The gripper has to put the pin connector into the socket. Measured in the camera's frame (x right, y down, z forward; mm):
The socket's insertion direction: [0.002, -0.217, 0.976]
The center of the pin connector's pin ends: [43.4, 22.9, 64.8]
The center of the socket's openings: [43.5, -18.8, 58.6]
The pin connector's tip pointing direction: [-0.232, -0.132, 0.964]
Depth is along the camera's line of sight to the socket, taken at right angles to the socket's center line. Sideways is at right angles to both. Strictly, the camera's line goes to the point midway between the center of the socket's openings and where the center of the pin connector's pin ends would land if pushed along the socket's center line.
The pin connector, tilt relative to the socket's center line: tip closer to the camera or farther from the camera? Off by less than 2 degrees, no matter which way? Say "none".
Closer
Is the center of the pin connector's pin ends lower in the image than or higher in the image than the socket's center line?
Lower
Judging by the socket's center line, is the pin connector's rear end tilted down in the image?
No
